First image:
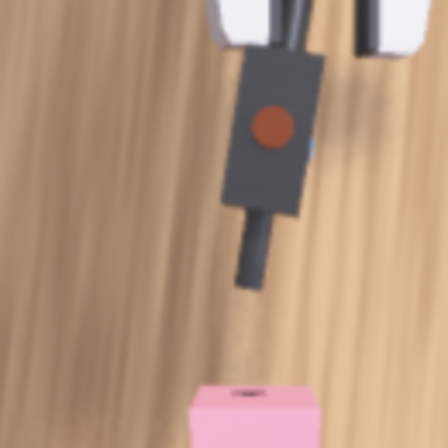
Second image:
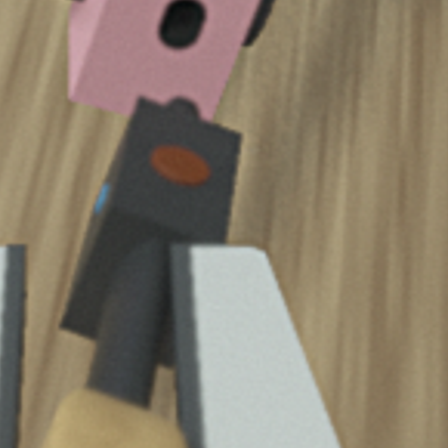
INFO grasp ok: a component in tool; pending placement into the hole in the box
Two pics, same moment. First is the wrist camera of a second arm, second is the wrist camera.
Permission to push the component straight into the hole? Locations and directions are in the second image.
Not yet. Tilt the component's tail end 9 degrees right and 4 degrees farther from the camera, pivoting on its tip. Shift the component 1 mm right and 3 mm closer to the camera. Then slide it straight in.

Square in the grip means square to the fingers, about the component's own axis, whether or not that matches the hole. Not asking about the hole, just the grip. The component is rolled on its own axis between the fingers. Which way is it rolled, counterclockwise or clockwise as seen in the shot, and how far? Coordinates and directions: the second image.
Clockwise, 19°

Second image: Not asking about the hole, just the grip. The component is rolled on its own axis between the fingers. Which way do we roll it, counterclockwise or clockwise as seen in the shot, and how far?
Counterclockwise, 19°
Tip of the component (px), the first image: (247, 289)
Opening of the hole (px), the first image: (248, 393)
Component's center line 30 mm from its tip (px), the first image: (290, 26)
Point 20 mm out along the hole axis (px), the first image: (248, 216)
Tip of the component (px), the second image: (178, 120)
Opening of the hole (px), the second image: (182, 23)
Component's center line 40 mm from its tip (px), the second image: (116, 397)
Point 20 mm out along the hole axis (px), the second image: (195, 137)
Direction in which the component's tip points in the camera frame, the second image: [0.14, -0.40, 0.91]
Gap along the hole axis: 12 mm
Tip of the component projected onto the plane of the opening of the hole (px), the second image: (171, 54)
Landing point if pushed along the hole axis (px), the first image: (247, 390)
